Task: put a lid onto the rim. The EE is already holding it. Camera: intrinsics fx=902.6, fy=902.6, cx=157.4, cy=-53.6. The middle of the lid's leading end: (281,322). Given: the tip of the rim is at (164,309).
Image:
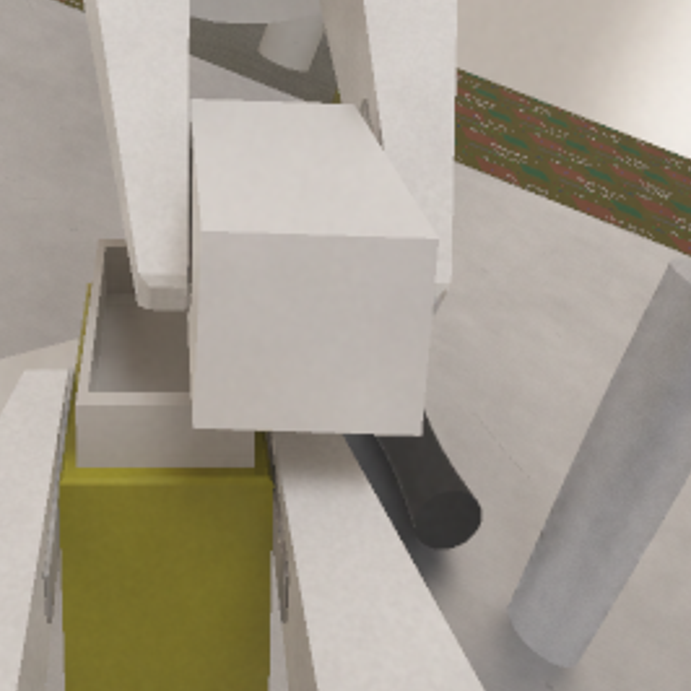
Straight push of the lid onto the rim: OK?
Not yet. Tilt the lid's back end 2° left, pivoting on its leading end. Shift the lid 17.4 mm left and 6.1 mm away from the camera. Then push it straight on.
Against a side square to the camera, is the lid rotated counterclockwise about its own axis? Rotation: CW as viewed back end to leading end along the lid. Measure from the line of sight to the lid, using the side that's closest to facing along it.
yes
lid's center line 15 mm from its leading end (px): (287,226)
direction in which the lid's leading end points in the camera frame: [-0.03, 0.99, 0.16]
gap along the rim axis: 2.5 mm
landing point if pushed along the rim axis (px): (281,338)
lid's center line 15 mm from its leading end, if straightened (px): (283,227)
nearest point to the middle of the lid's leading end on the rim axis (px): (164,294)
